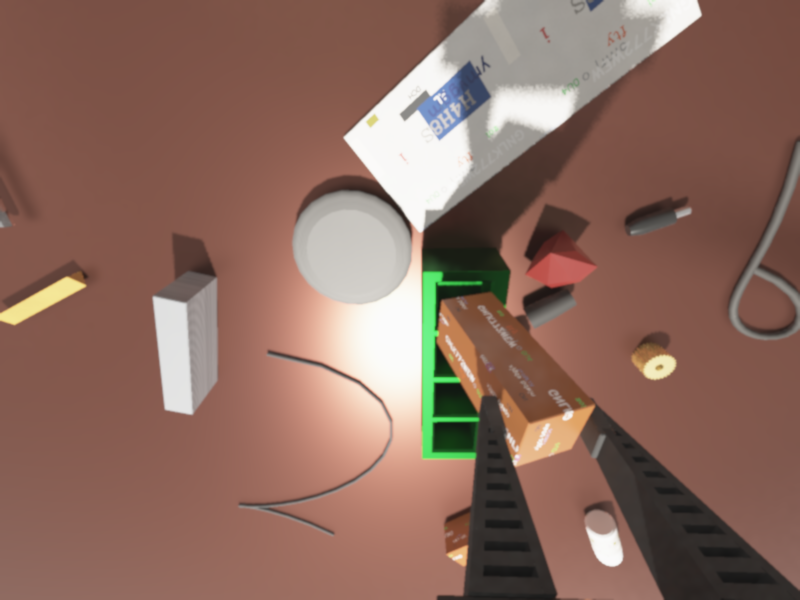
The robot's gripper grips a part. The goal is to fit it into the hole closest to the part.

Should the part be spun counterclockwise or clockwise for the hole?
Counterclockwise

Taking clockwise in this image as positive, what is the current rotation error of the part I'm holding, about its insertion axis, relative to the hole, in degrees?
+2°

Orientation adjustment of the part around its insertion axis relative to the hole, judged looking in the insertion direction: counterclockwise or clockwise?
counterclockwise

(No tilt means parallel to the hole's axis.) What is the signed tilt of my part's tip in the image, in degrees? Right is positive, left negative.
-16°

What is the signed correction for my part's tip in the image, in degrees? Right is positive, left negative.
16°

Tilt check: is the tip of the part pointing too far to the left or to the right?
left

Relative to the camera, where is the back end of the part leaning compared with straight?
Away from the camera

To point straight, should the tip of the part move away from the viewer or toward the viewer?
away

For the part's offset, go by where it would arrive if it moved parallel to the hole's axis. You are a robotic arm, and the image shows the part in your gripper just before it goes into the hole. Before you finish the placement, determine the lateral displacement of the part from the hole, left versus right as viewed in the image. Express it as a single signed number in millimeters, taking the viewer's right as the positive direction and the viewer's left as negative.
-1.8 mm

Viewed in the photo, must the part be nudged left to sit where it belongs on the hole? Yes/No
No

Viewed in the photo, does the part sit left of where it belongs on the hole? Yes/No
Yes

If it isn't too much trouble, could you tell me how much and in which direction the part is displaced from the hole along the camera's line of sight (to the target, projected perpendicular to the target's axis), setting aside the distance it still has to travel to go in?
1.6 mm away from the camera

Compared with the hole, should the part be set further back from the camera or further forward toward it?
Further forward
